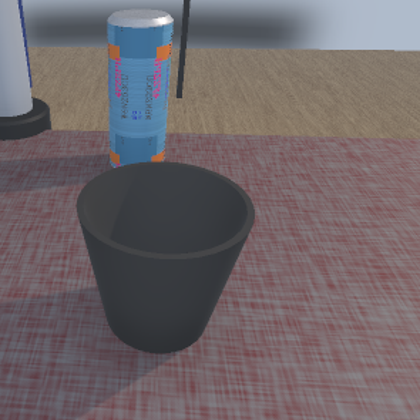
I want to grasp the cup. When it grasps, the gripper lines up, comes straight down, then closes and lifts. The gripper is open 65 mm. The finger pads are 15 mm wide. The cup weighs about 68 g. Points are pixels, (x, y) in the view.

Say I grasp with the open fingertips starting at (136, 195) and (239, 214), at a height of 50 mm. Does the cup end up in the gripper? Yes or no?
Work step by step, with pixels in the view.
Way in: clear.
The fingers overlap it by 30 mm from their tips.
They only catch its edge, so the first finger pushes it aside.
Answer: No
